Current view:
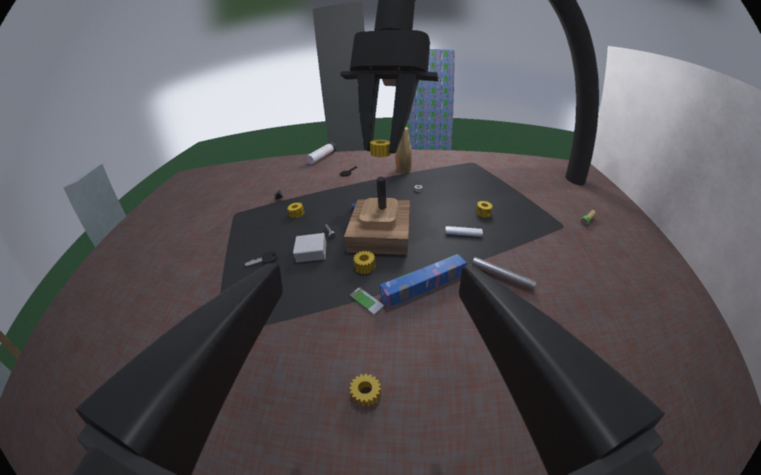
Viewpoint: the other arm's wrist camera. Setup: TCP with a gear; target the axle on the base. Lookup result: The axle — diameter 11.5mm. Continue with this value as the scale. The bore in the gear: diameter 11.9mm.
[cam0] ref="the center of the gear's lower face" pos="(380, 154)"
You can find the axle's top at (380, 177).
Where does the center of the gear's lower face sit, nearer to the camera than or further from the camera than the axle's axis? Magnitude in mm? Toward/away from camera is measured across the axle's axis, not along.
Hard to tell from this view: somewhere between 2.0 mm further and 15.0 mm further. A closer look or another angle would help.
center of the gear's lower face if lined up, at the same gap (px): (379, 155)
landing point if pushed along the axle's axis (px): (381, 176)
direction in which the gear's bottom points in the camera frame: [0.01, 0.81, 0.59]
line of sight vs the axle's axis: 65°
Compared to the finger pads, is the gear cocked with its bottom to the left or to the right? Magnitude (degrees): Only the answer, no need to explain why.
0°
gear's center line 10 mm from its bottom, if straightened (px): (380, 146)
